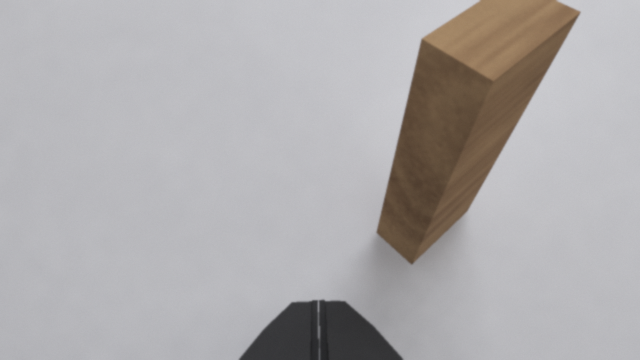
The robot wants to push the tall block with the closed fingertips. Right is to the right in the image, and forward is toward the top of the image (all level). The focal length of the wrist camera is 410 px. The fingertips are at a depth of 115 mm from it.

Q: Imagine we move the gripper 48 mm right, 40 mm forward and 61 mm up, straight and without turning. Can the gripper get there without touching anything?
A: No.

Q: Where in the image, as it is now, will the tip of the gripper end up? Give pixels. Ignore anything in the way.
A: (541, 33)
